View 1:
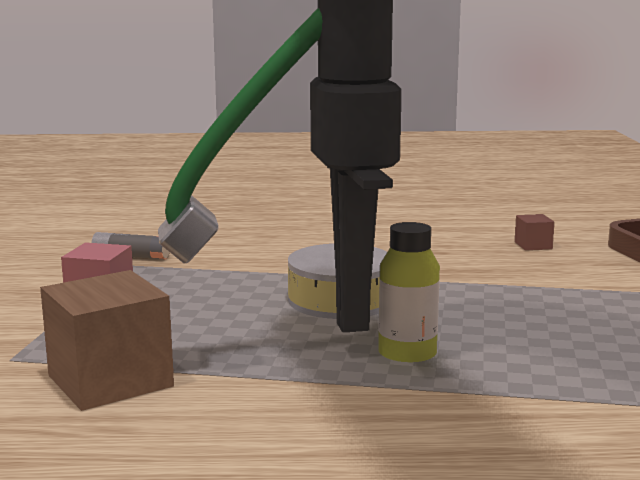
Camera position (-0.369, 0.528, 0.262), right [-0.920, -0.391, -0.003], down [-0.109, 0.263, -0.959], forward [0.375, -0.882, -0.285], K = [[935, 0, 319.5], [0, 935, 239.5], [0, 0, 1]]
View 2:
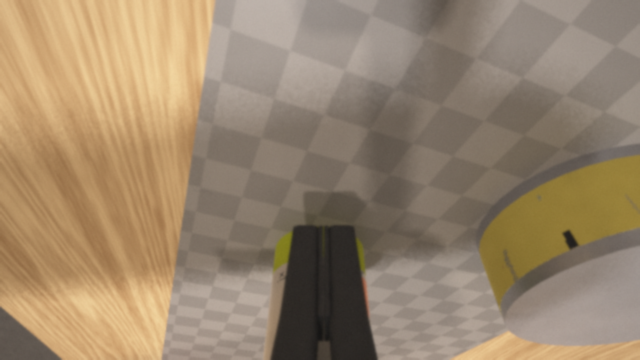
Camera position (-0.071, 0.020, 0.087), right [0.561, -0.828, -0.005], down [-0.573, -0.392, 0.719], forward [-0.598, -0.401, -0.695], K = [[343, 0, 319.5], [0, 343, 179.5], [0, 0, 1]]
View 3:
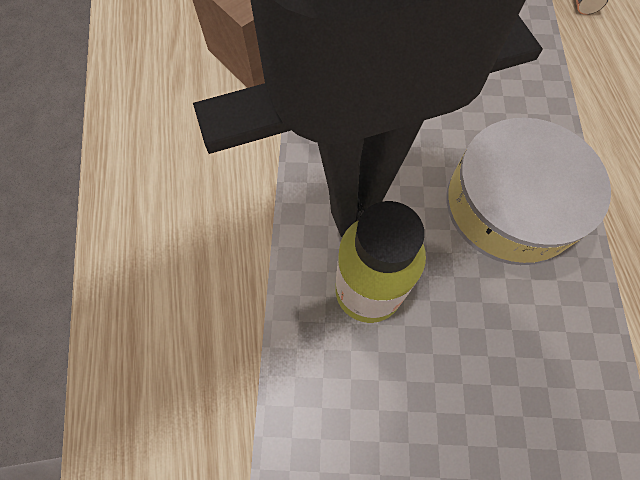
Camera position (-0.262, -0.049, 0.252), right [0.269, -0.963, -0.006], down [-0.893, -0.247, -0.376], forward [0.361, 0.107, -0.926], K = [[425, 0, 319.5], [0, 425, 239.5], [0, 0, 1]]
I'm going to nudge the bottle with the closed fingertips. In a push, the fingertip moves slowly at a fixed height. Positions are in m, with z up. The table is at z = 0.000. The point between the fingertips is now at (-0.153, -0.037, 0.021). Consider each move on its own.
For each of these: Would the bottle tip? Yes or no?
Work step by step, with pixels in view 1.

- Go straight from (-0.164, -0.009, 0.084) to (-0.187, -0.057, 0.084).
Center of mass: (408, 296)
Path: (354, 251) to (410, 236)
The push is 0.084 m up, and the edge of the base is 0.020 m past the center of mass.
Tipping takes table friction over about 0.2, and most tables have more.
Answer: Yes

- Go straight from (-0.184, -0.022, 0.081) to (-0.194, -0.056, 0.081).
Center of mass: (408, 296)
Path: (389, 253) to (420, 241)
The push is 0.081 m up, and the edge of the base is 0.021 m past the center of mass.
Tipping takes table friction over about 0.3, and most tables have more.
Answer: Yes
